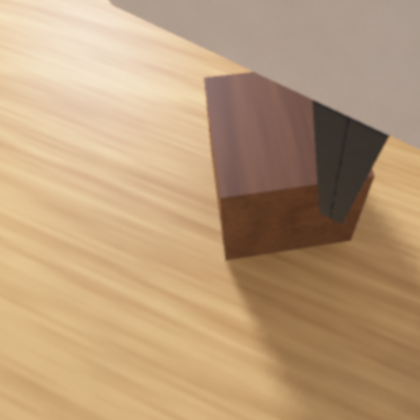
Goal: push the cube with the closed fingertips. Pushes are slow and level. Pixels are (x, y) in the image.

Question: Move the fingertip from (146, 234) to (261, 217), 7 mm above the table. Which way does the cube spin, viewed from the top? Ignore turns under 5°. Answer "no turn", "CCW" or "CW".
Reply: CCW
